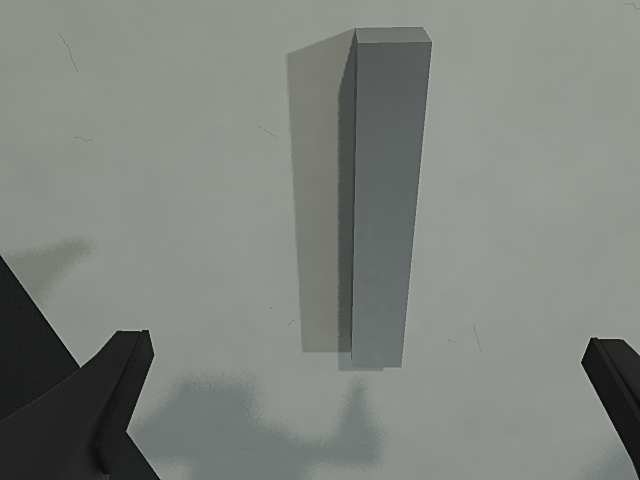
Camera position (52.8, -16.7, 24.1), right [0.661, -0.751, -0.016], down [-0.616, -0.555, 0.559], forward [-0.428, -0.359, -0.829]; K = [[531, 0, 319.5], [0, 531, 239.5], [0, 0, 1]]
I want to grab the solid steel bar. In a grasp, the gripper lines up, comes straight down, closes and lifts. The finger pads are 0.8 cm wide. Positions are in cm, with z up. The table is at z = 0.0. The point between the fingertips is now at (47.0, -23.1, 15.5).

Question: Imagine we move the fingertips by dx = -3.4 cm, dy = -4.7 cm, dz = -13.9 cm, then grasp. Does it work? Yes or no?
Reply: Yes

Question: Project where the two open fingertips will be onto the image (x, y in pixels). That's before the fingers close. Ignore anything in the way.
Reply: (274, 223) and (468, 226)

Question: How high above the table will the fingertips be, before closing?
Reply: 1.6 cm
